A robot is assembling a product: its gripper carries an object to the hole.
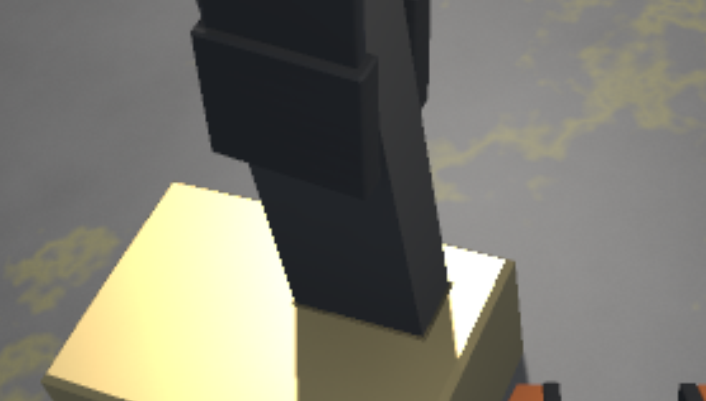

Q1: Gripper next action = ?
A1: It's lined up and straight, so push it straight in.
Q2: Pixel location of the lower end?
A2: [371, 293]
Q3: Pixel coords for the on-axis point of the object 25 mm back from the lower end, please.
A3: [348, 202]
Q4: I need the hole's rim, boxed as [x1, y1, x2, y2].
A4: [294, 252, 450, 338]
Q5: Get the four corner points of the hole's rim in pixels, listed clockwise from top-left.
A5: [323, 252], [450, 284], [423, 338], [294, 303]
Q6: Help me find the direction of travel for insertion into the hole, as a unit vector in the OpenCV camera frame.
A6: [0.06, 0.53, 0.85]
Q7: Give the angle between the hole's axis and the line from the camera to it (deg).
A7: 39 degrees
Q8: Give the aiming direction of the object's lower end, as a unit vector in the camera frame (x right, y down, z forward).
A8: [0.06, 0.52, 0.85]
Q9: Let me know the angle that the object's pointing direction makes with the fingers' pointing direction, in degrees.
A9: 8 degrees
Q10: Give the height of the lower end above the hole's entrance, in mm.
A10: 0 mm
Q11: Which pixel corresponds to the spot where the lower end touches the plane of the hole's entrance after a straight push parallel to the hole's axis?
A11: [371, 294]
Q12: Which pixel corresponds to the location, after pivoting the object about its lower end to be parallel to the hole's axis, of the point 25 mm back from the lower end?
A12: [348, 201]
